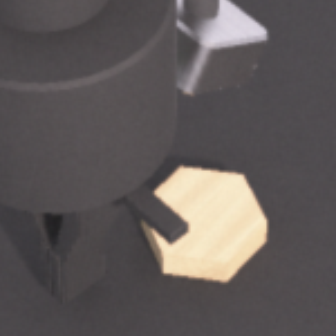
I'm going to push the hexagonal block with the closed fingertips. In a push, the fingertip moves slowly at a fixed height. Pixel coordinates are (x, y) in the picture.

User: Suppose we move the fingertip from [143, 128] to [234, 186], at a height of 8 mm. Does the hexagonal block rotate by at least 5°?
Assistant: Yes.
